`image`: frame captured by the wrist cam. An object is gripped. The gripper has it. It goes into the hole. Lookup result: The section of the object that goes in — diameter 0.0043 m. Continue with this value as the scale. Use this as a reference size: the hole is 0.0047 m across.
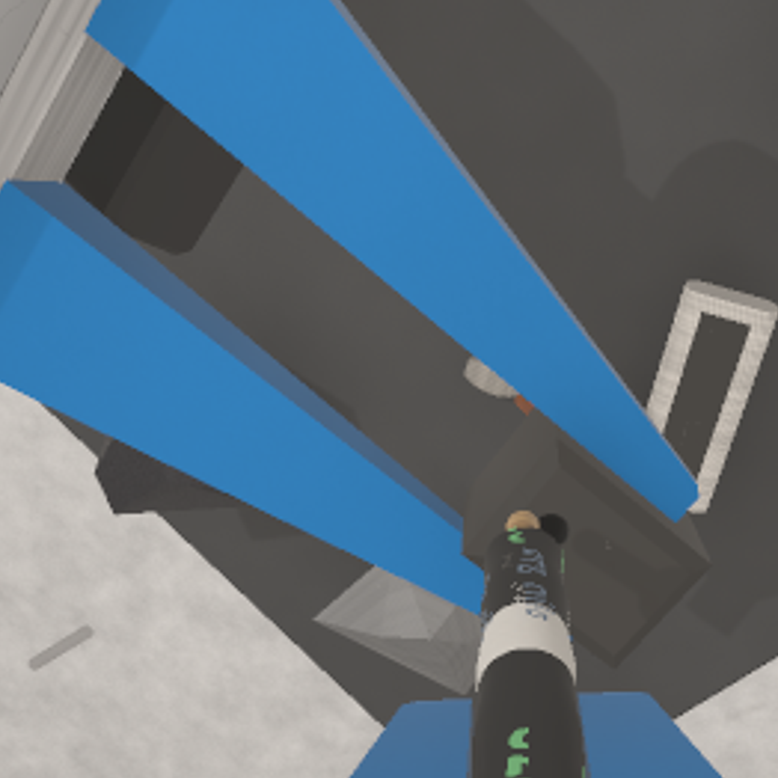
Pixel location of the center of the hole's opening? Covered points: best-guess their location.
x=550, y=531

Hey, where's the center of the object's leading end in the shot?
x=522, y=526

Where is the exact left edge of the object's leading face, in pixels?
x=506, y=528

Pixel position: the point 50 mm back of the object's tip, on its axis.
x=526, y=698

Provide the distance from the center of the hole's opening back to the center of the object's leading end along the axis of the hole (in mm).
10.8 mm

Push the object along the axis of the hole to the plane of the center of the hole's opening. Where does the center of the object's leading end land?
x=521, y=502

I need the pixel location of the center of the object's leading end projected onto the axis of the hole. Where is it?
x=554, y=557

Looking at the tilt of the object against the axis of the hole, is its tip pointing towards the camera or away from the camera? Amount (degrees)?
towards, 0.4 degrees

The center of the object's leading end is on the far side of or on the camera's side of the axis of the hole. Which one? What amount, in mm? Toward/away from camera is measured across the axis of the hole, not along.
camera's side, 4.7 mm

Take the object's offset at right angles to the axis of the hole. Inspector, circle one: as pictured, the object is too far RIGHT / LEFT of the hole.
Left

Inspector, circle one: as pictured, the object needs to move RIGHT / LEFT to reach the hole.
Right

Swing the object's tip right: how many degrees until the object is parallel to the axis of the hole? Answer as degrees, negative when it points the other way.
-0.7
